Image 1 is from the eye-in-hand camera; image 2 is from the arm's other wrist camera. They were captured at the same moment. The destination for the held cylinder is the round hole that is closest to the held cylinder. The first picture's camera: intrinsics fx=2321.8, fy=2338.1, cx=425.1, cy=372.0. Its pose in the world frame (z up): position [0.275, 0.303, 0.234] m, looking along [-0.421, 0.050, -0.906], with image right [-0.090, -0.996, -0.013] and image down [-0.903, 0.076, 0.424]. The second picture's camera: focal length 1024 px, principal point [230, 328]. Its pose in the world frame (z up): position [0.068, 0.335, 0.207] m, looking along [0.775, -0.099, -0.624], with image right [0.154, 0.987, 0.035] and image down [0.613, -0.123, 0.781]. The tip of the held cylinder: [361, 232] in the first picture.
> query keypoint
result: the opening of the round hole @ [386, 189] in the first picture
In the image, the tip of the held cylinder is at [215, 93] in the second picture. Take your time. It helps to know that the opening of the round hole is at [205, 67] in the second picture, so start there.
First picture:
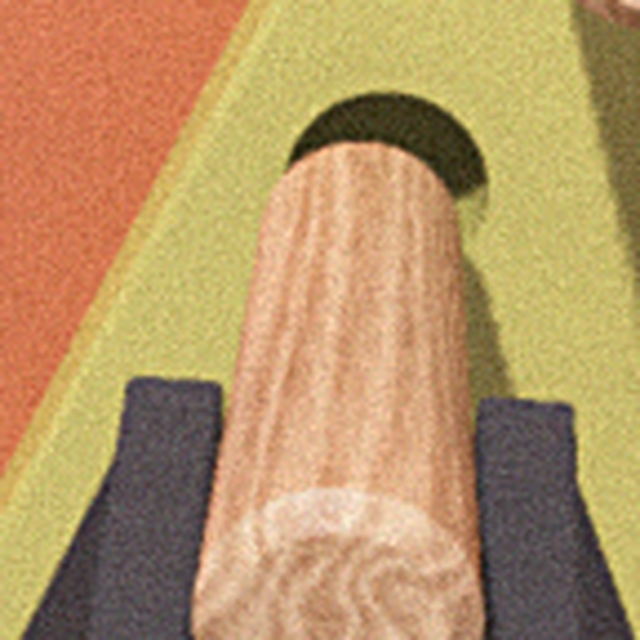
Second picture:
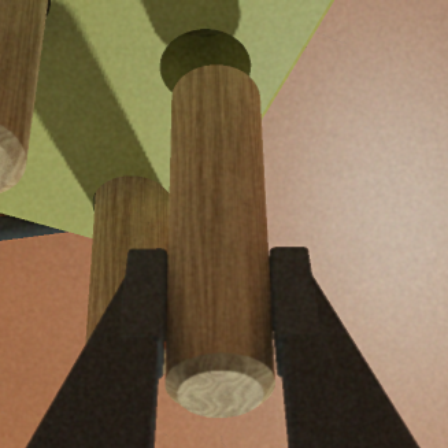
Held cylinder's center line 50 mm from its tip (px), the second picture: [218, 286]
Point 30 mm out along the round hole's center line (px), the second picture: [208, 166]
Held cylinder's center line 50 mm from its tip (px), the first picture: [346, 475]
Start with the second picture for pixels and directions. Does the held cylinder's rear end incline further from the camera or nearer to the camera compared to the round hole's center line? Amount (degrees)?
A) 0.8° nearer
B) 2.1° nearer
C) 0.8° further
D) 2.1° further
D
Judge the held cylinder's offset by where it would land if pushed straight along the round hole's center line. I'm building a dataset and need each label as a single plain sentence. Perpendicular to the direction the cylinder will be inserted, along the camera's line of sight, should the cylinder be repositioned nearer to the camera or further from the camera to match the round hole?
It should be repositioned further from the camera.
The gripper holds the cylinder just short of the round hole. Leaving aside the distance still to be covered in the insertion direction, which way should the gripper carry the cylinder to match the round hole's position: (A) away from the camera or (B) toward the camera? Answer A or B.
A
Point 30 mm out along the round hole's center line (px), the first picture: [375, 321]
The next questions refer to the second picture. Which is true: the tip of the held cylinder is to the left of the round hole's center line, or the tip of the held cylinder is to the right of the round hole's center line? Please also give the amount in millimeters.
Right, 2 mm
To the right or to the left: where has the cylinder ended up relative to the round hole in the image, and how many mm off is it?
To the right, 2 mm
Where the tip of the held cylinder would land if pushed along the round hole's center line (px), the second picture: [214, 65]
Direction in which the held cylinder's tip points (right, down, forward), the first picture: [-0.01, -0.39, 0.92]
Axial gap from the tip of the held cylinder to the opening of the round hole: 9 mm
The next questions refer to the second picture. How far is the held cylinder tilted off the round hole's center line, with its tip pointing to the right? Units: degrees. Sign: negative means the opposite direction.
1.0
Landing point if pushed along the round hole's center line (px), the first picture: [364, 194]
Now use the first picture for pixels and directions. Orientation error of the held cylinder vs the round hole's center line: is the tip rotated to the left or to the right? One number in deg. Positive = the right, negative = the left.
-0.9
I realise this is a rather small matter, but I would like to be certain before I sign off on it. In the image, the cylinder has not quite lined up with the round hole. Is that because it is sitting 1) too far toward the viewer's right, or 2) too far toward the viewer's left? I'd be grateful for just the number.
2
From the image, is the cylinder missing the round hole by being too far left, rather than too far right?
Yes
